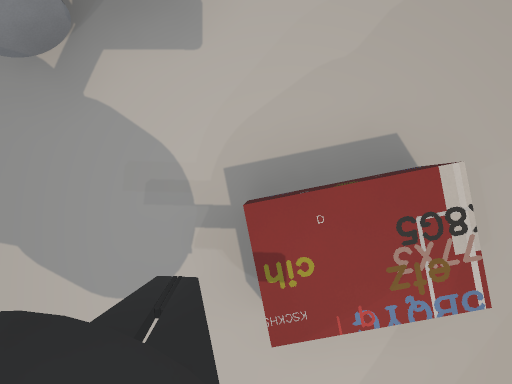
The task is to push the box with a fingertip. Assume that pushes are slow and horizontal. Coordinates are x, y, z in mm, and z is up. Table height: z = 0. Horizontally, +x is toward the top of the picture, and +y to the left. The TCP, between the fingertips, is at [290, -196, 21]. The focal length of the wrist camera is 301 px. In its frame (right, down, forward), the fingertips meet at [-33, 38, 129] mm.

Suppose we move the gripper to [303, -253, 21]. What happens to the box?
It slides along with almost no turn.

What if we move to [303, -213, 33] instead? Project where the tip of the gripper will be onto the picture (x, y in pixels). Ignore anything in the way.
[212, 257]
